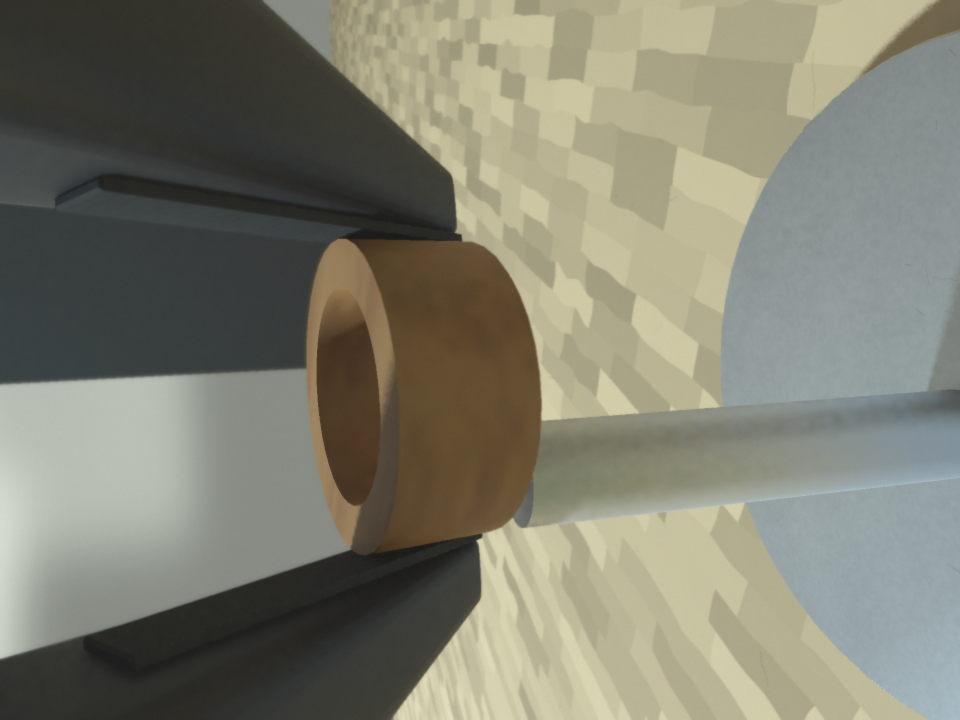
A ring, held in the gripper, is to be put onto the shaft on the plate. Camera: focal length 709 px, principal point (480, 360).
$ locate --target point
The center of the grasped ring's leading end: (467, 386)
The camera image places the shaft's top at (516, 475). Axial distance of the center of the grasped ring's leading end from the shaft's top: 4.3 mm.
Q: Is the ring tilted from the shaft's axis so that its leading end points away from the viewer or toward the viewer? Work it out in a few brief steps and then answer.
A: If it were straight, the ring would be seen about 77° from end-on
It's seen about 64° from end-on
Its back end leans 77 - 64 = 13° toward the viewer, so its leading end points away from the viewer
Final answer: Away

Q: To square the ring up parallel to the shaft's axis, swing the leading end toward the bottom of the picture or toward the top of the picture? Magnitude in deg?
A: 2° down

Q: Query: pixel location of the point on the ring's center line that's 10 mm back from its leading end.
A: (369, 394)

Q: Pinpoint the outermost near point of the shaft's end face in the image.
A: (532, 477)

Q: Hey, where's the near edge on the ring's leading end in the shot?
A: (541, 368)

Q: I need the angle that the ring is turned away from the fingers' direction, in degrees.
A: 25

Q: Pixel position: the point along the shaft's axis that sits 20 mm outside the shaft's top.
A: (307, 495)

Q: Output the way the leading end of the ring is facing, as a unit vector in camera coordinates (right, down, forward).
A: [0.89, -0.06, 0.45]

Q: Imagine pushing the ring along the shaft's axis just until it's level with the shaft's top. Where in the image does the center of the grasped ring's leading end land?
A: (509, 383)

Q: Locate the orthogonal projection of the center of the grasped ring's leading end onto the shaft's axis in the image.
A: (474, 479)

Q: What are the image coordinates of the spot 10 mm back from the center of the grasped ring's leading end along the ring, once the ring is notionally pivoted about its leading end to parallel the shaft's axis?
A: (364, 392)
